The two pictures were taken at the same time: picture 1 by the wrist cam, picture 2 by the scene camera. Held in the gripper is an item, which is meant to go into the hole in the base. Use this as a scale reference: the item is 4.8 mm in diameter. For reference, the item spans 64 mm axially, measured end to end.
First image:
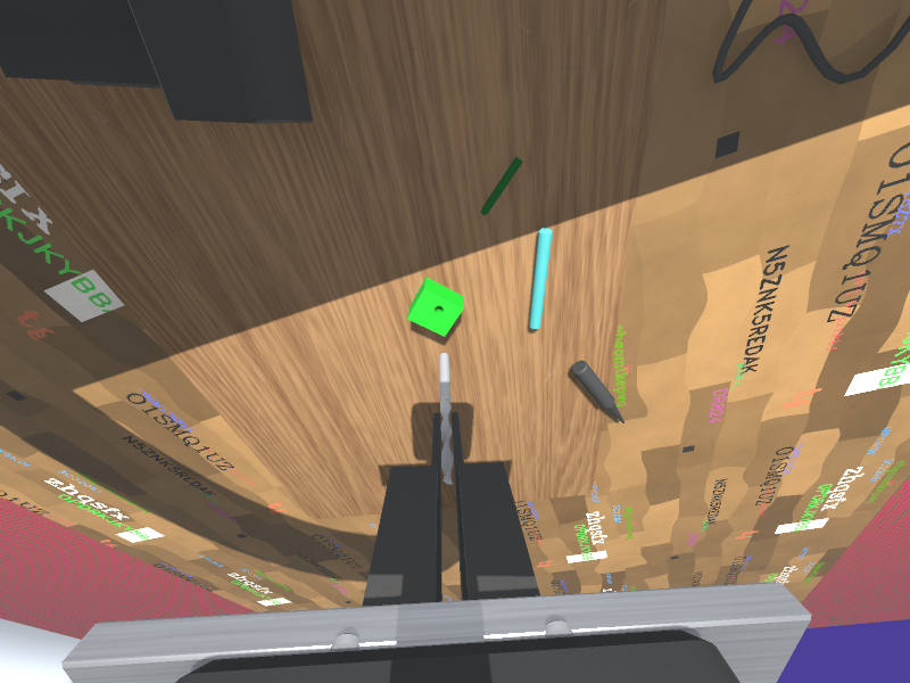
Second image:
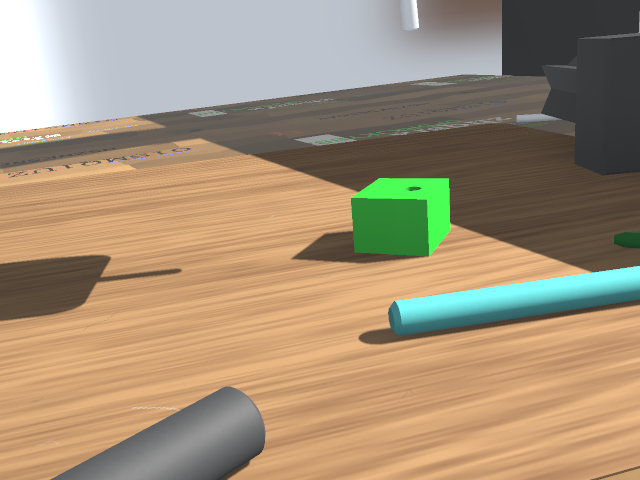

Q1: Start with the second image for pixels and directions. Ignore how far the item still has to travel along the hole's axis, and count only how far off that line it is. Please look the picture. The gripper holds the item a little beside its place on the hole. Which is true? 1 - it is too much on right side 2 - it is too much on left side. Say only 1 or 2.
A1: 1
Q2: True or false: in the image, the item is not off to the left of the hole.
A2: True
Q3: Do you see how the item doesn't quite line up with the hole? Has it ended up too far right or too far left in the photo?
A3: It's ended up too far right.
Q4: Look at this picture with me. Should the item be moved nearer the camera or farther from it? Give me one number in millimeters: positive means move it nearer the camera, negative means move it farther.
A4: -4.0 mm
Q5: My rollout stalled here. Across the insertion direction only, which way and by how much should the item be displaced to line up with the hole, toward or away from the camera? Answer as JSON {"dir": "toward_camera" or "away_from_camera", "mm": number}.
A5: {"dir": "away_from_camera", "mm": 4.0}
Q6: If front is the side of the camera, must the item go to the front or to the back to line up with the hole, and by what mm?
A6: To the back, 4.0 mm.
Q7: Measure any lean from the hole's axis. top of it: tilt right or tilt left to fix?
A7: right
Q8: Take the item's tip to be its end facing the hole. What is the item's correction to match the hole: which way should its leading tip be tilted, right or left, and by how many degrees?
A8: Left, 4 degrees
